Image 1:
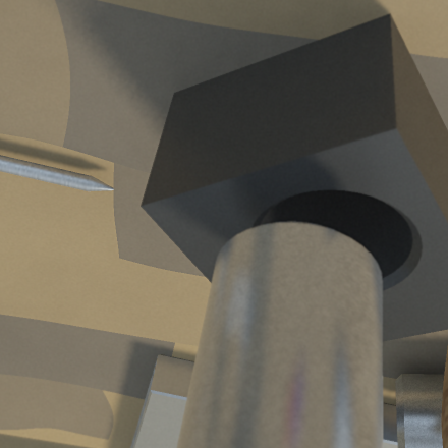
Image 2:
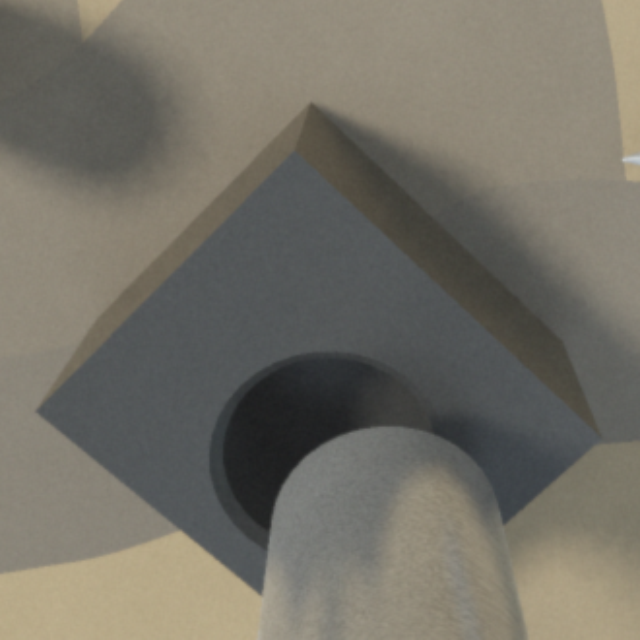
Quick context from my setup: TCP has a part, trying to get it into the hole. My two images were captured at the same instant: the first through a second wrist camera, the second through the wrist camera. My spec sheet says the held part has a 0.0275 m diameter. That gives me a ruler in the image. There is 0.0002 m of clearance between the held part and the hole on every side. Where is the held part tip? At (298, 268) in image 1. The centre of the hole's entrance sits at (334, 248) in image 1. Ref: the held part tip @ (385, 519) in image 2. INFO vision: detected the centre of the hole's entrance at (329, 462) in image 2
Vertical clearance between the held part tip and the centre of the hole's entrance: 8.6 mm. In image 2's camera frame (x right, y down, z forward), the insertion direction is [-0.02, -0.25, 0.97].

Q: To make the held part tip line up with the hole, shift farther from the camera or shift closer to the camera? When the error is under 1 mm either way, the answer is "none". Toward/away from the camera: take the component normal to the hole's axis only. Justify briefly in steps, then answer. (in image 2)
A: Image 2: tip at (385, 519), hole at (329, 462)
Image 1: tip at (298, 268), hole at (334, 248)
Let g be the gap along the axis, d the offset away from image 2's camera, and s the offset to the right in image 2
s ≈ 7.4 mm
In image 2 it looks 6.3 mm out along the axis: 0.5 g + 0.87 d - 0.04 s = 6.3
In image 1 it looks 3.6 mm out along the axis: 0.79 g - 0.57 d - 0.23 s = 3.6
Solving: g = 8.6 mm, d = 2.6 mm
=> Closer

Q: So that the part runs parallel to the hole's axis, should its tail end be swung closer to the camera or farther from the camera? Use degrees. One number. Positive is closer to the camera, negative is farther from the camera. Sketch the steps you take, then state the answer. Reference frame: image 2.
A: Tip at (385, 519)
20 mm back along its center line: (391, 631)
If it were straight, that would be at (386, 629)
The difference has a component of 1.9 px farther from the camera
At about 8.28 px/mm, that's 1.9 / 8.28 = 0.2 mm
Its tail end leans asin(0.2 / 20) = 1° that way, so its tip points closer to the camera
=> +1

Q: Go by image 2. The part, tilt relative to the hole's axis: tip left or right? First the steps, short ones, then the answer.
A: Tip at (385, 519)
20 mm back along its center line: (391, 631)
If it were straight, that would be at (386, 629)
The difference has a component of 5.2 px right
At about 9.63 px/mm, that's 5.2 / 9.63 = 0.5 mm
Its tail end leans asin(0.5 / 20) = 1° that way, so its tip points left
=> Left
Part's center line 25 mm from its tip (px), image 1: (283, 412)
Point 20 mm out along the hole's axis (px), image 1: (331, 349)
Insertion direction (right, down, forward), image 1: [0.10, -0.67, 0.74]
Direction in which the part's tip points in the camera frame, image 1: [0.12, -0.65, 0.75]
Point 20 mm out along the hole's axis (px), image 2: (320, 555)
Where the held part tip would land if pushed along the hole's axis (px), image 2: (385, 481)
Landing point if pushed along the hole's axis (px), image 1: (301, 227)

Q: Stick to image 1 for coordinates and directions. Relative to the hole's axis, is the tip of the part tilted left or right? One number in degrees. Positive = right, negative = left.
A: +1
